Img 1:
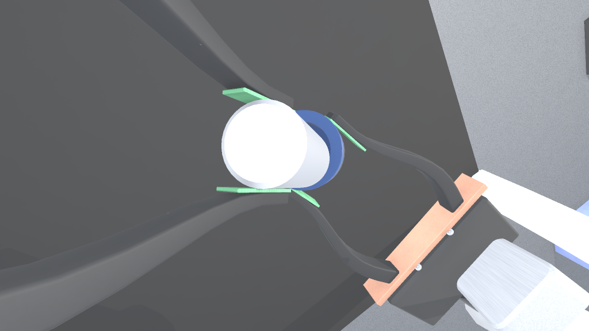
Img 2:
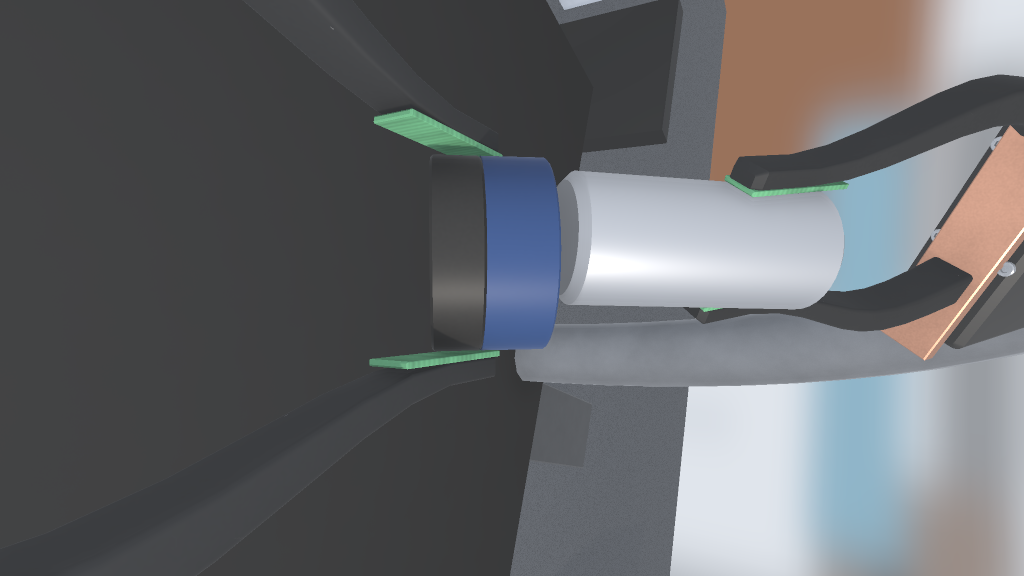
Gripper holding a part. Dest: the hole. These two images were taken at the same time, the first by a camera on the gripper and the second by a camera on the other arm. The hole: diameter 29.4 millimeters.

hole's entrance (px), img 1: (302, 150)
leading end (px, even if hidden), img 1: (301, 159)
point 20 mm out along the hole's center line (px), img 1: (294, 148)
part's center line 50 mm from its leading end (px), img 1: (271, 147)
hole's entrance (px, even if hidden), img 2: (540, 254)
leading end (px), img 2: (560, 238)
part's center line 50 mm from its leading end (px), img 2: (764, 247)
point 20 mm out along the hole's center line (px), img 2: (627, 254)
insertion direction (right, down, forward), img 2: [-0.99, 0.01, -0.14]
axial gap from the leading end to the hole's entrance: 3.8 mm
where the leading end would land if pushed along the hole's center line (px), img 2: (543, 237)
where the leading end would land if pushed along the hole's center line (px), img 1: (302, 159)
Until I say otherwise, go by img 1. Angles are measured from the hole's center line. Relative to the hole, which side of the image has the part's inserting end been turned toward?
Right
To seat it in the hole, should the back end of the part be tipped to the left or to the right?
right
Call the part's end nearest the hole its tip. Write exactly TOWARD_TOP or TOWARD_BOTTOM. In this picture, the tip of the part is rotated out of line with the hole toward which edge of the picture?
TOWARD_BOTTOM
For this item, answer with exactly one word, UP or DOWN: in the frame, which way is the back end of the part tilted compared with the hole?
UP
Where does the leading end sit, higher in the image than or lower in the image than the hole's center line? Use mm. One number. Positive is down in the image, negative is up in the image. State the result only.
4.5
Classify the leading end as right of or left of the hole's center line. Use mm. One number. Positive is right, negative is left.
0.4
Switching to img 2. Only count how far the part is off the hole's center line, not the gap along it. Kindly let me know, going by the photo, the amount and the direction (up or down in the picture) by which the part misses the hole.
Up, 3.6 mm
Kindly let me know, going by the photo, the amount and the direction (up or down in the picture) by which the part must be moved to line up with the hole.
Down, 3.6 mm
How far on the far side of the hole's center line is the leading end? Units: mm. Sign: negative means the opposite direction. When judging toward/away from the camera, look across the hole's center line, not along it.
-2.8
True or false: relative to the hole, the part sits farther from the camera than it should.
False
